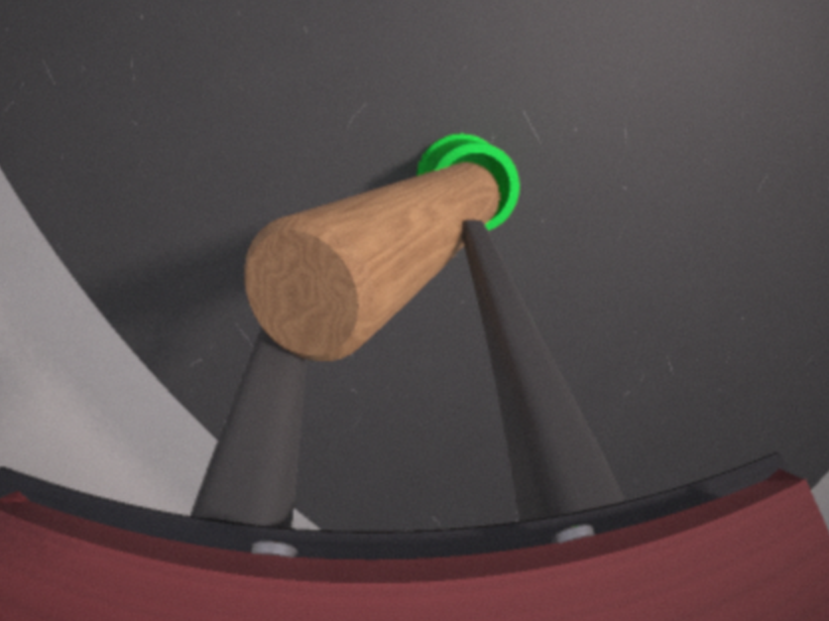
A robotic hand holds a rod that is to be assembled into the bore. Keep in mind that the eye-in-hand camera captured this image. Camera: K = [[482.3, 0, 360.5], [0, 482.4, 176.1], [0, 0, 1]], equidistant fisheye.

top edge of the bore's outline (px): [477, 152]
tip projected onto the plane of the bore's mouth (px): [461, 191]
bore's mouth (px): [476, 188]
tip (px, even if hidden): [467, 195]

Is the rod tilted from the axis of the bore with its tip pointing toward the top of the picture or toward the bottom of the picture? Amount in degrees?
1° down

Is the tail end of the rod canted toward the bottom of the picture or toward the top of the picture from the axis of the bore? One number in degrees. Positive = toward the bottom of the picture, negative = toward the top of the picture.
-1

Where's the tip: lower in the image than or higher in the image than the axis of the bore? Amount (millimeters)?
1.0 mm lower

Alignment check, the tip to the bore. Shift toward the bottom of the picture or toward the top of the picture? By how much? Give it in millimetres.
1.0 mm up

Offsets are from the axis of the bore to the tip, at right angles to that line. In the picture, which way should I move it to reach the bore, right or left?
right

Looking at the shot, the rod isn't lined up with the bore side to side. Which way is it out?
Left
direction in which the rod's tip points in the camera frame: [0.43, -0.10, 0.90]
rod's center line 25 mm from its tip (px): [450, 205]

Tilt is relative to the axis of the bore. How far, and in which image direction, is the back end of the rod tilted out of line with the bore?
25° to the left

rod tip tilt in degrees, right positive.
25
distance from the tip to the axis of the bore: 6.0 mm
